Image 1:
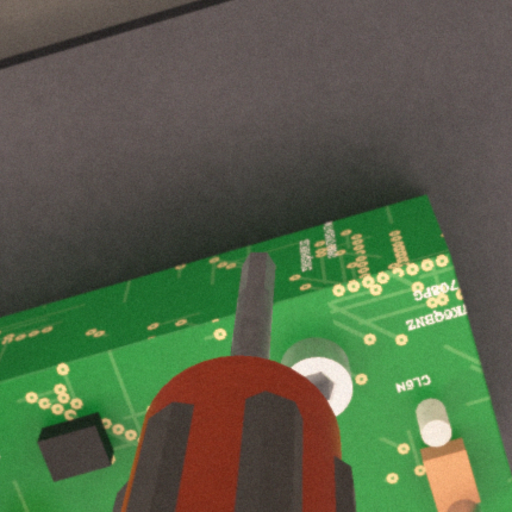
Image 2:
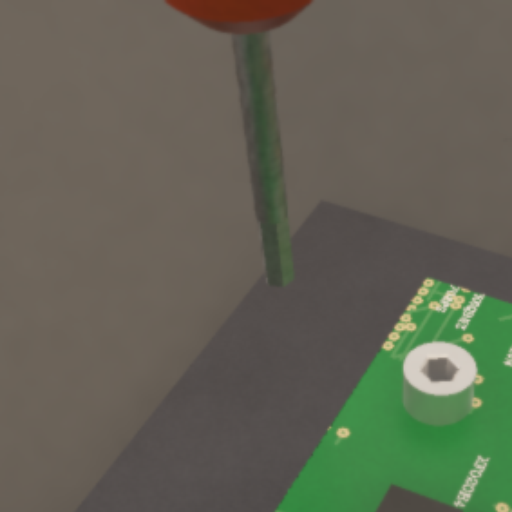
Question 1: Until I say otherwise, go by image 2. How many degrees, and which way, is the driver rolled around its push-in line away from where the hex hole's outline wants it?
16° clockwise.
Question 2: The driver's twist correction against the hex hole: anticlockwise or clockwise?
The twist correction is anticlockwise.
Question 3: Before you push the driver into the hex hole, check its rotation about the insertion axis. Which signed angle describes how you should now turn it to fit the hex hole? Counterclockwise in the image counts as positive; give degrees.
+16°
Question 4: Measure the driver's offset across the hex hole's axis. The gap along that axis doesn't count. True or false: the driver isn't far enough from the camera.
False
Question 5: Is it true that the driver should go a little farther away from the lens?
No
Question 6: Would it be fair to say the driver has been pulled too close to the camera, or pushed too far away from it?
pushed
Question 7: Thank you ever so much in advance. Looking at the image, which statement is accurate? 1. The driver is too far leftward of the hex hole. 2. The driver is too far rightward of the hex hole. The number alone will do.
1
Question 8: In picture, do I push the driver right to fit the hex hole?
Yes
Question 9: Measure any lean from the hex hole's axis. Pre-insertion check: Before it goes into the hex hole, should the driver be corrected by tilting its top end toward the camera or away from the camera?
Its top end should be tilted 2° away from the camera.
